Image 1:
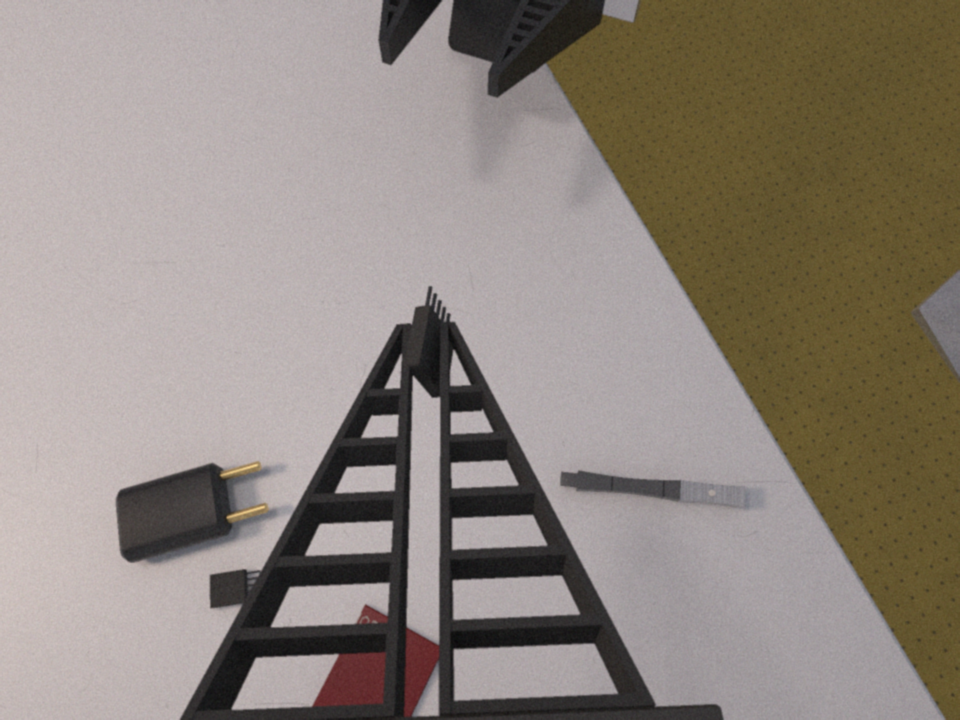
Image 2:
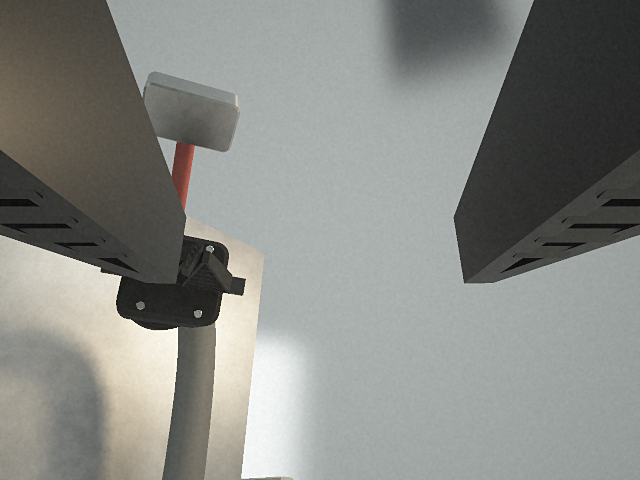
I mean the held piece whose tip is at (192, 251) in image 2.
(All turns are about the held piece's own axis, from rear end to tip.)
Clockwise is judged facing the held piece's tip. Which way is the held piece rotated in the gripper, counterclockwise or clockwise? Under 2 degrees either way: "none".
clockwise
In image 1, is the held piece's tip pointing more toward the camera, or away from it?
away
